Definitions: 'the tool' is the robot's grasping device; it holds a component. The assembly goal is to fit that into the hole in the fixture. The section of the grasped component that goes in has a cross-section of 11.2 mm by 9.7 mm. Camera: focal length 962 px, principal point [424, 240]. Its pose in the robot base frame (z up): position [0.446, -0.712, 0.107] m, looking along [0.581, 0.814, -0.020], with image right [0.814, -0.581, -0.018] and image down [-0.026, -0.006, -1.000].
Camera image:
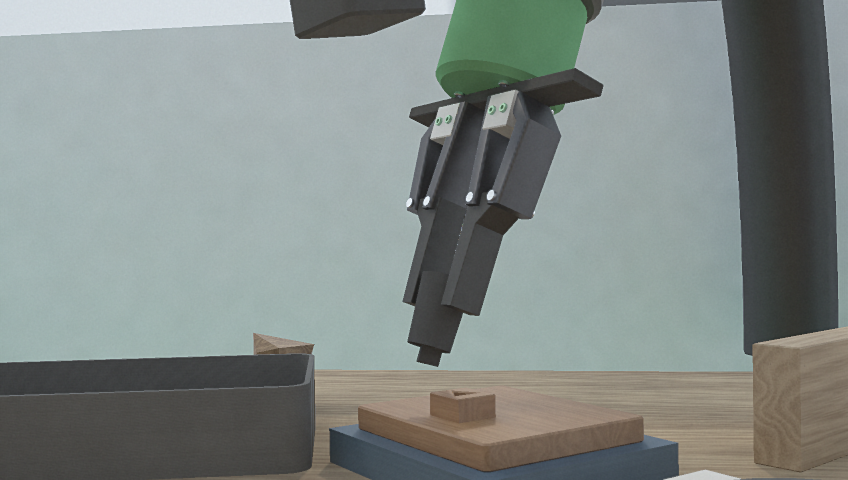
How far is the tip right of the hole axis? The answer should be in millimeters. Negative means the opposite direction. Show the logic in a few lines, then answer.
Tip at [424, 363], hole at [462, 393]
Gap along the axis ≈ 9.2 mm
Pushed straight in, it lands at [424, 383]
Its miss has a component of 37.5 px left
Scale that way ≈ 2.34 px/mm
Offset = 37.5 / 2.34 = 16.0 mm
Final answer: -16.0
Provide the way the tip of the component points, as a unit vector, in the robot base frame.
[-0.35, -0.01, -0.94]
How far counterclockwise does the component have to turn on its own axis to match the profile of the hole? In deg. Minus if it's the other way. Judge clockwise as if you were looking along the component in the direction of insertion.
-1
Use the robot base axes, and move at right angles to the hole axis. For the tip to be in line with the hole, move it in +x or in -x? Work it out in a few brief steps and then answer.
Move right ≈ 16.0 mm, along [0.80, -0.59, 0.00]
Move away from the camera ≈ -23.9 mm, along [0.59, 0.80, 0.00]
x: 16.0 × 0.8 + -23.9 × 0.59 = -1.3 mm
Final answer: -x
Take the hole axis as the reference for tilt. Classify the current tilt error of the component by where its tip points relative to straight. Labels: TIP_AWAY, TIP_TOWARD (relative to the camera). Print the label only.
TIP_TOWARD
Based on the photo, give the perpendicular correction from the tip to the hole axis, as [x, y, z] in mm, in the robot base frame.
[-1.3, -28.7, 0.0]
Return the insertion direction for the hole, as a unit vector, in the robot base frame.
[0.00, 0.00, -1.00]
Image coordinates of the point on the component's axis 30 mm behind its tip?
[442, 298]
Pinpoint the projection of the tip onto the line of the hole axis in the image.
[461, 371]
